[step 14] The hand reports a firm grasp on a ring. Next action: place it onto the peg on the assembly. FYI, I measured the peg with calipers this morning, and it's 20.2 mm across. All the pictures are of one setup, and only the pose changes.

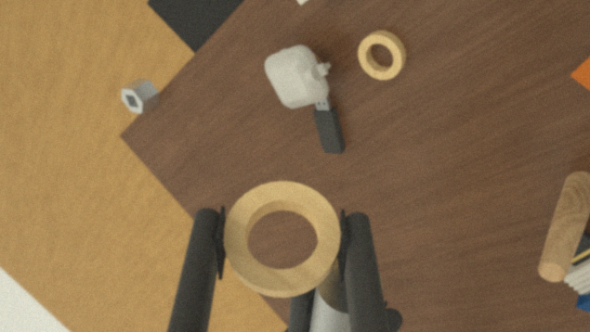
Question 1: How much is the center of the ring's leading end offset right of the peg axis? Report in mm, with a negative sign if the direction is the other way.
-21.7
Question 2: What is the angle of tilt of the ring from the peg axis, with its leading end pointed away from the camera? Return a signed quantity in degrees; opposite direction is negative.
12
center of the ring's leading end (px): [282, 242]
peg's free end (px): [349, 283]
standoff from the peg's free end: 9.4 mm

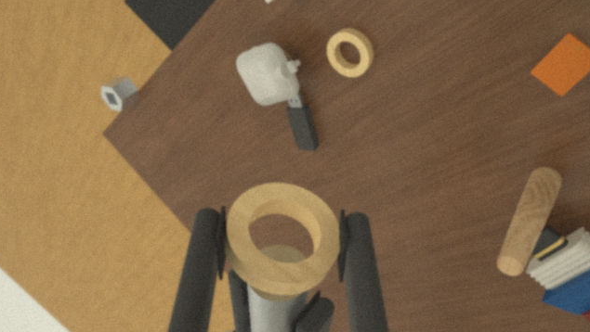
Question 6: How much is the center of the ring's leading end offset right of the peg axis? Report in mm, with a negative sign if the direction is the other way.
0.1
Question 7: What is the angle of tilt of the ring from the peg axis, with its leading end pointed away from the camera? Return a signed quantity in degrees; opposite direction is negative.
1
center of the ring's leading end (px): [279, 243]
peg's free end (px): [278, 272]
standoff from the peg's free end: 13.9 mm
